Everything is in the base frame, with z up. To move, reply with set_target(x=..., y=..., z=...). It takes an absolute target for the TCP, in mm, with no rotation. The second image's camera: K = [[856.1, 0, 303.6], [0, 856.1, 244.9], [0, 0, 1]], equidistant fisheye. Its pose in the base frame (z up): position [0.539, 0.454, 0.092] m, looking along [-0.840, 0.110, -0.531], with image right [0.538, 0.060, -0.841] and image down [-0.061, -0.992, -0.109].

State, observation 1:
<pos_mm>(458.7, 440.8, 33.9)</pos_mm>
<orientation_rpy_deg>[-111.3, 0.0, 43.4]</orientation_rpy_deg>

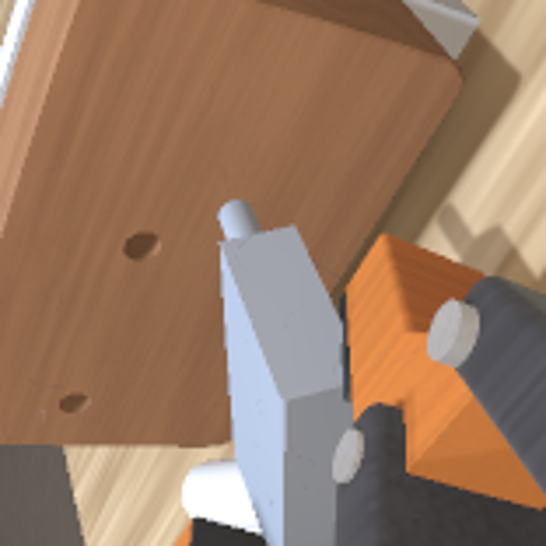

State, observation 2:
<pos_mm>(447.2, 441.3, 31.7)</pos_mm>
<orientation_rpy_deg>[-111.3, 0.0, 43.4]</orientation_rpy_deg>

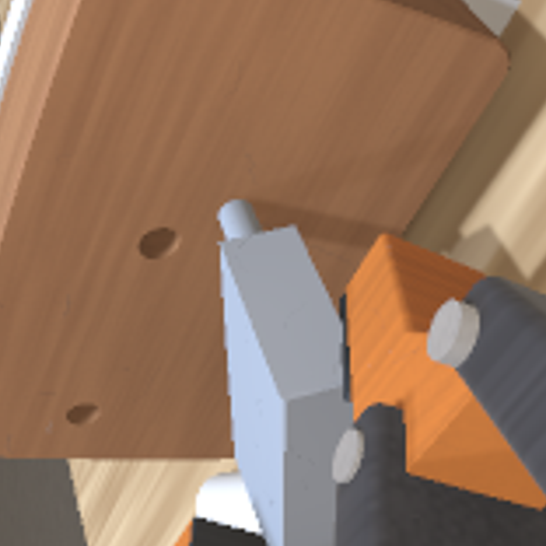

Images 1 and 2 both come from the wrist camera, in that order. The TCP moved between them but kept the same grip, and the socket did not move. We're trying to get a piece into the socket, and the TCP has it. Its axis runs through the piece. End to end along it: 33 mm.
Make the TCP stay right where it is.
set_target(x=447.2, y=441.3, z=31.7)
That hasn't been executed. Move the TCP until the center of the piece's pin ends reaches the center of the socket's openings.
set_target(x=440.5, y=435.1, z=47.4)
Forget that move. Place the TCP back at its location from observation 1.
set_target(x=458.7, y=440.8, z=33.9)
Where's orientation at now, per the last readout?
[-111.3, 0.0, 43.4]
